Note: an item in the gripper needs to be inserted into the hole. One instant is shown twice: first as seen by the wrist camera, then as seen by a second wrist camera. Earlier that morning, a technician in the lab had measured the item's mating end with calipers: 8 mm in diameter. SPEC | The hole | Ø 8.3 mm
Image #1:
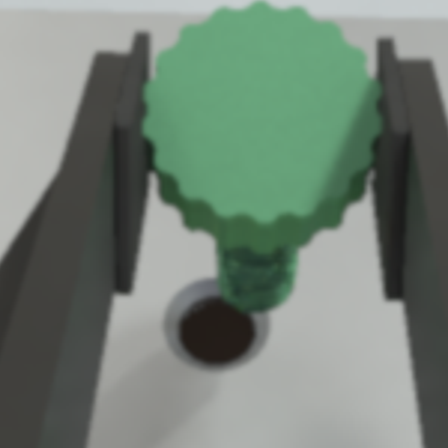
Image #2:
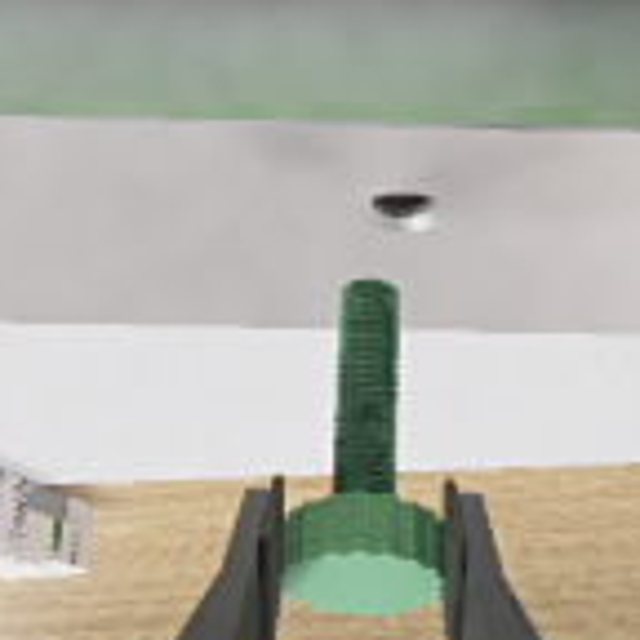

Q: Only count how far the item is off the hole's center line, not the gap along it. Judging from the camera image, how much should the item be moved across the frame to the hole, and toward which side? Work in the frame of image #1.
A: 4.0 mm toward the left
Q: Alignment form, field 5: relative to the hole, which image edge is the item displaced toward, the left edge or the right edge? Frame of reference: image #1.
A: Right edge
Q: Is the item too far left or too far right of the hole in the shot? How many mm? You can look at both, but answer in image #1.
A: Right, 4.0 mm
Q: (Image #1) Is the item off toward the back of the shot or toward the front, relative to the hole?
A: Toward the front
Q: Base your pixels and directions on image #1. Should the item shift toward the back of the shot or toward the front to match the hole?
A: Toward the back
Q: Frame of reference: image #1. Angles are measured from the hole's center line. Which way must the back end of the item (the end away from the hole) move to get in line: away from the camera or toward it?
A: Away from the camera
